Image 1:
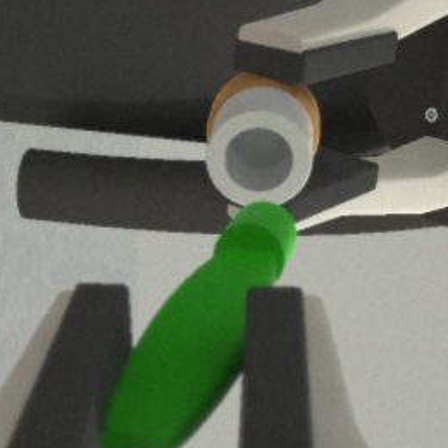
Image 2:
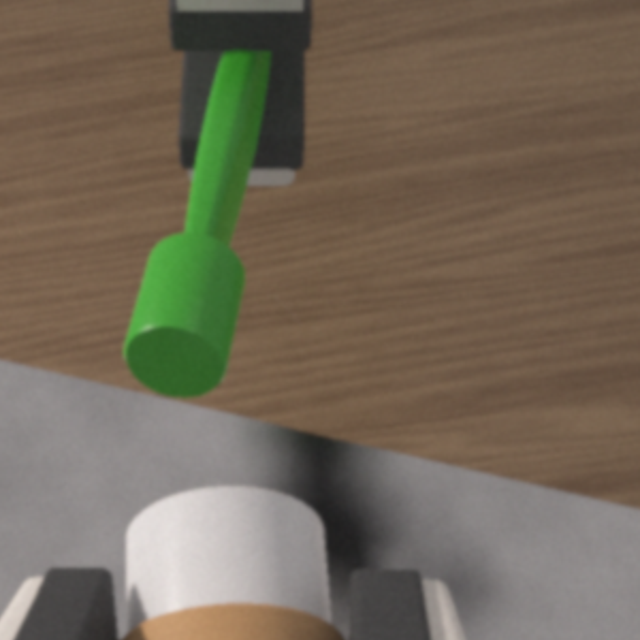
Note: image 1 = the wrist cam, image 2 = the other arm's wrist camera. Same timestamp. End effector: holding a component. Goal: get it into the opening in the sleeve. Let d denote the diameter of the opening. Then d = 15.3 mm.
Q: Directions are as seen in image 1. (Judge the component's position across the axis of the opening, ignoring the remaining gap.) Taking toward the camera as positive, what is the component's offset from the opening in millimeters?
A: -5.1 mm
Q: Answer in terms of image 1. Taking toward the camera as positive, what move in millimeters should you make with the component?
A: 5.1 mm
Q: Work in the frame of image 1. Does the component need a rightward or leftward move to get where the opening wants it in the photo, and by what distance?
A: Leftward, 3.2 mm
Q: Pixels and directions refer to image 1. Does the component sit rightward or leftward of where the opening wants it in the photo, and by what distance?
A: Rightward, 3.2 mm
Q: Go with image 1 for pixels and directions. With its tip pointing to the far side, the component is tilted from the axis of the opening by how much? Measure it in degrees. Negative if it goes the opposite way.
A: +10.4
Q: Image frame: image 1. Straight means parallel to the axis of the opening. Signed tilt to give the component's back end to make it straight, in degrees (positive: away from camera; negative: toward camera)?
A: +10.4°
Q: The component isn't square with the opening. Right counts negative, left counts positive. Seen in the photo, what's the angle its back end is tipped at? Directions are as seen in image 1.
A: 7.9°
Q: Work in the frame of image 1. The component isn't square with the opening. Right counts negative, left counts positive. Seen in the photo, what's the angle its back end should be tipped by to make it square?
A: -7.9°
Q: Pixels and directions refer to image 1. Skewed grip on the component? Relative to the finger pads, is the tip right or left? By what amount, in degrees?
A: 9.4° right
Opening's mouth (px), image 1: [258, 160]
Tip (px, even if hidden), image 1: [264, 232]
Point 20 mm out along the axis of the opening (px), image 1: [252, 200]
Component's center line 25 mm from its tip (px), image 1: [239, 272]
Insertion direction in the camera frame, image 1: [0.14, -0.53, 0.84]
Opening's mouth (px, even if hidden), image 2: [224, 535]
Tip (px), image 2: [174, 363]
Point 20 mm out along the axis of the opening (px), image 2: [218, 398]
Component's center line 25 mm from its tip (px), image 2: [206, 233]
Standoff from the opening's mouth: 23.7 mm
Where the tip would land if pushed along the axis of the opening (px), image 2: [178, 526]
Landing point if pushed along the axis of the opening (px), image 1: [269, 183]
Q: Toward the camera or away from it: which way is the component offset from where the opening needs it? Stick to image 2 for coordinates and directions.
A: Toward
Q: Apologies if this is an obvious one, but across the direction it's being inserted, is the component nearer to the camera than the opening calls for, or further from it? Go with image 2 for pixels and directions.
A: nearer
